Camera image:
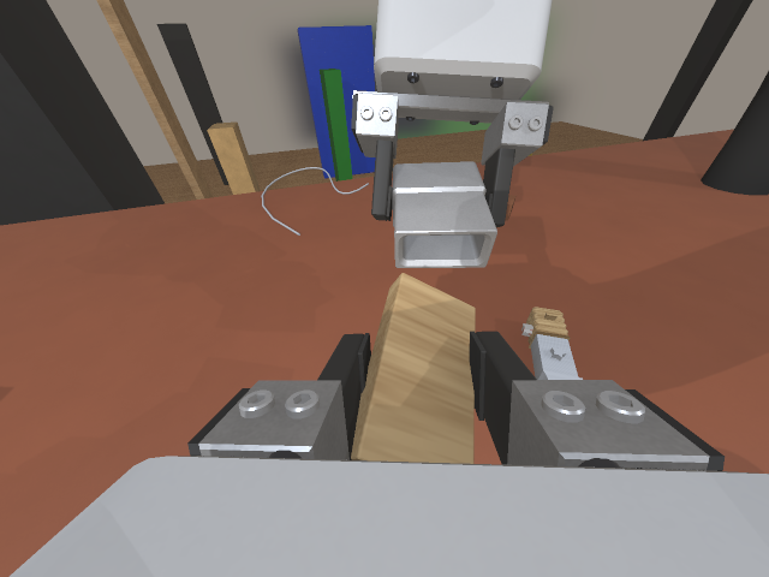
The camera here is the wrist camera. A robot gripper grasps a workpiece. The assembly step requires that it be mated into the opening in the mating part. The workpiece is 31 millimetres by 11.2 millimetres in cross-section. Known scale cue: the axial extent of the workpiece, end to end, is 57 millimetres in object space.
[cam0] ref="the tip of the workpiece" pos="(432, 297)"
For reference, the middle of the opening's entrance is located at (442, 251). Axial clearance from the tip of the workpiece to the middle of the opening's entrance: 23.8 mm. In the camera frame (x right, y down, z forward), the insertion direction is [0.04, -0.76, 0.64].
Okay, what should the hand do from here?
Swing the workpiece's tail end 10° right, pivoting on its tip. Turn it 27° counterclockwise, as seen from its tail end. Move the workpiece 6 mm right. Then push it straight in.
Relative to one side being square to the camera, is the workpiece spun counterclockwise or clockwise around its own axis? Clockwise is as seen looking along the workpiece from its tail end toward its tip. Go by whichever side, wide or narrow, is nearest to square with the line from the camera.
Clockwise
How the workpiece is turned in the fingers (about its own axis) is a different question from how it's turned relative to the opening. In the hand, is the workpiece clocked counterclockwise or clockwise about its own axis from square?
Clockwise
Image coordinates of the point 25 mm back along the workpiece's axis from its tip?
(423, 359)
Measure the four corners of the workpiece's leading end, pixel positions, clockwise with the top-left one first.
(402, 271), (476, 307), (457, 320), (389, 288)
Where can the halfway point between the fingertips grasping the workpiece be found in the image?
(419, 362)
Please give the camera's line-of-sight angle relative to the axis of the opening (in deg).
43°
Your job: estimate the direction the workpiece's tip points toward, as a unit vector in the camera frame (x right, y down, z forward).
[0.22, -0.75, 0.62]
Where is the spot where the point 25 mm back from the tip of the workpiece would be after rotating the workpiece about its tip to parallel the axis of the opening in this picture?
(438, 360)
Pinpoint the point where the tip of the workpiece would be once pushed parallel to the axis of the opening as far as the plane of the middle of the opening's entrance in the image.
(427, 254)
